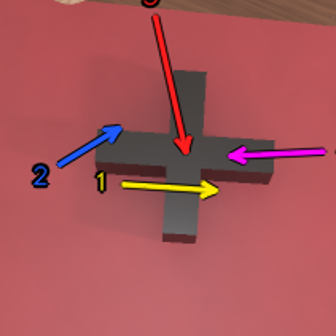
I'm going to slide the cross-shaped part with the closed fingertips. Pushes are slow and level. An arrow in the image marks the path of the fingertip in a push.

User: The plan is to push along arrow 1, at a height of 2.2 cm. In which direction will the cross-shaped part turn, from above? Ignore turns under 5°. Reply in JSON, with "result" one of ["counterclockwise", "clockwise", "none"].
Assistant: {"result": "counterclockwise"}
